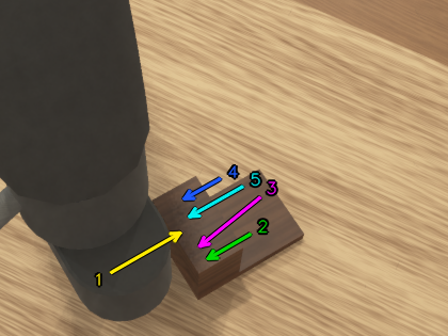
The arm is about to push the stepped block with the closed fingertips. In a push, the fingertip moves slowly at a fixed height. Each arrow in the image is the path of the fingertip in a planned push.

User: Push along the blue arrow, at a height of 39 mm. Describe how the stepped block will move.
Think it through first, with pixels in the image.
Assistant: The push goes from (219, 179) to (184, 198).
In the image, it goes mostly left.
The center of mass is at (208, 235). Projected to the push's height, it's at (208, 228).
The push's line passes above the center of mass.
Pushing left, above the center of mass, turns it counterclockwise.
Answer: It slides, and turns counterclockwise by about 20° (seen from above).
